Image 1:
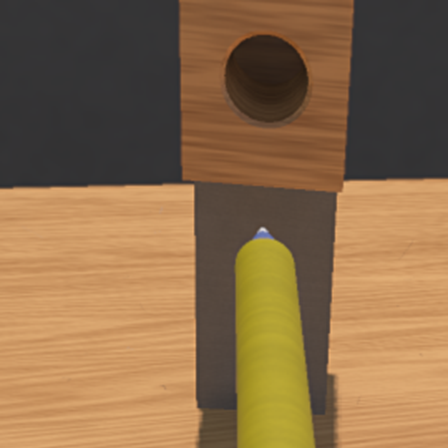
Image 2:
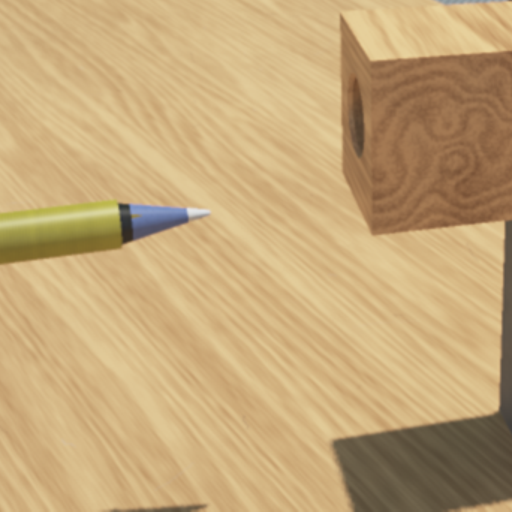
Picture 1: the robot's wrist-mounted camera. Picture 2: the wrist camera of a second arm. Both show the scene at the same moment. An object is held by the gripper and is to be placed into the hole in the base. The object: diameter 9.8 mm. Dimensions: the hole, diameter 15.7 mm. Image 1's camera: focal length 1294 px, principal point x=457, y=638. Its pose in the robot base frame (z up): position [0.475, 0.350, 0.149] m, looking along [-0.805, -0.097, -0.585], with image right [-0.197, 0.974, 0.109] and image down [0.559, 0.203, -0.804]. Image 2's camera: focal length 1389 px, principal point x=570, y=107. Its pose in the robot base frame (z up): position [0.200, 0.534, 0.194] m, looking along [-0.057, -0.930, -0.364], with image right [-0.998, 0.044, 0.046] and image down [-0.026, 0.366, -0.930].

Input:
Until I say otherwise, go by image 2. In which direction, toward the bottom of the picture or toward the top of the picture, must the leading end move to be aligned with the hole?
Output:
up
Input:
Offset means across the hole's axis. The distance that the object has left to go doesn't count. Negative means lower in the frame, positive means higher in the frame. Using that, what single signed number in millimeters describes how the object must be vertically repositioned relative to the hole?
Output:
+16.8 mm
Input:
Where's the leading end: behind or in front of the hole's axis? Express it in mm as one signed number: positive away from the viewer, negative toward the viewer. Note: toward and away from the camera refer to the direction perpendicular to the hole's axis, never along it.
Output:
7.0
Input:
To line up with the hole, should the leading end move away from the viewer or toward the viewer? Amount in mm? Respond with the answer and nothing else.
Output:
7.0 mm toward
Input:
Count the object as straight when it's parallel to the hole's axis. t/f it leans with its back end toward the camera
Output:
true
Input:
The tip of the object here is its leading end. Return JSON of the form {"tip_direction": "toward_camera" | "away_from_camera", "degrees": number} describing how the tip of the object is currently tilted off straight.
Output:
{"tip_direction": "away_from_camera", "degrees": 2.4}
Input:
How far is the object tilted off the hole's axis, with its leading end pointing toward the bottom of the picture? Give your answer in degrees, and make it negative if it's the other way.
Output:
-1.2
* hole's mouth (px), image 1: x=266, y=80
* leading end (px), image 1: x=262, y=230
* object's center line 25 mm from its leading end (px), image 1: x=266, y=283
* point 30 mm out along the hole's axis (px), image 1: x=262, y=124
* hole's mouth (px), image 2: x=355, y=115
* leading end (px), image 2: x=209, y=212
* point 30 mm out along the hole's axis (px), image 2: x=204, y=128
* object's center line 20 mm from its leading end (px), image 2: x=105, y=225
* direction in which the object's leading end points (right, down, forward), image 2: [0.93, -0.10, 0.36]
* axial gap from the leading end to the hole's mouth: 29.8 mm
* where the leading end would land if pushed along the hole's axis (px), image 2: x=357, y=197
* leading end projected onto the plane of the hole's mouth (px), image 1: x=266, y=178
